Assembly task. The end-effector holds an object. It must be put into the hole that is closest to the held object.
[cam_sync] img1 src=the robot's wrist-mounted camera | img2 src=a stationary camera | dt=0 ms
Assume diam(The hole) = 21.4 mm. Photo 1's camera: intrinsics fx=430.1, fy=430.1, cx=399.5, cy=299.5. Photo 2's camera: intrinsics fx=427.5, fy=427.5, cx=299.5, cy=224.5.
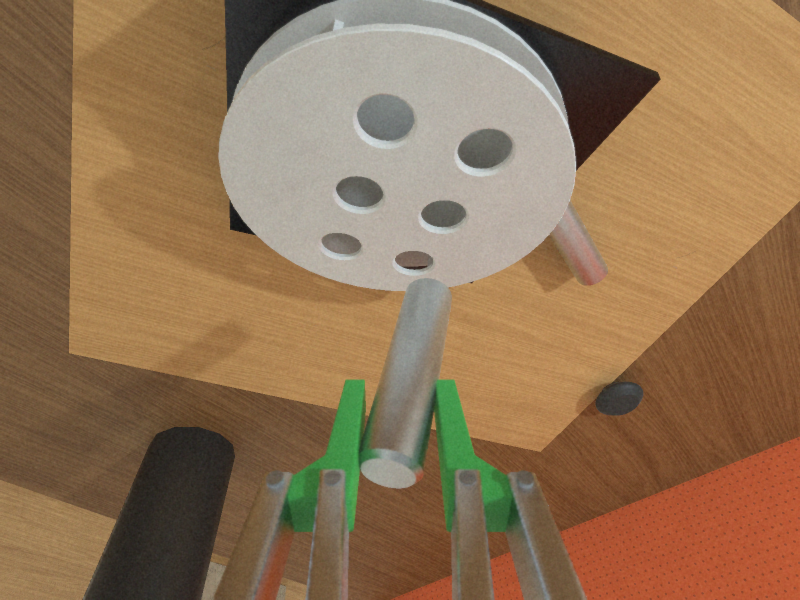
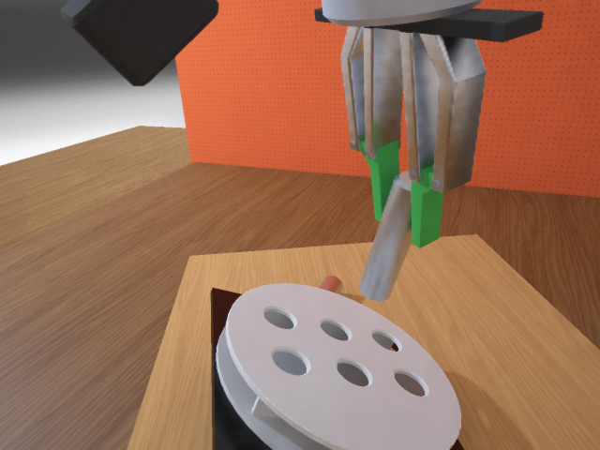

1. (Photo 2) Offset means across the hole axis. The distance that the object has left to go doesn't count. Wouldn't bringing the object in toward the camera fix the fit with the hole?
Yes
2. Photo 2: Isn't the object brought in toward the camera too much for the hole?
No
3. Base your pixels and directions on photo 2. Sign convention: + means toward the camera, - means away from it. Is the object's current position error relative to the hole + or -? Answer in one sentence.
The error is -.
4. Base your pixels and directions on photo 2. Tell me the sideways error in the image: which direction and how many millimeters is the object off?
Right, 11.5 mm
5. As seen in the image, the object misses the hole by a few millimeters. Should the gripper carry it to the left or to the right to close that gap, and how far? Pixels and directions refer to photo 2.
To the left, 11.5 mm
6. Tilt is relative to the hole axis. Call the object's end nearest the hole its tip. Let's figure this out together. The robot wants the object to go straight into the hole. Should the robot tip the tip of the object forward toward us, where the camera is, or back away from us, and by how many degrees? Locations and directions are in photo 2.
Forward toward us, 20 degrees.
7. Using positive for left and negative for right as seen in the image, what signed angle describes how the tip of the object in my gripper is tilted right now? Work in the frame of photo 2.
-5°
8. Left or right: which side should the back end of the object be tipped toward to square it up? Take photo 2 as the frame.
Right
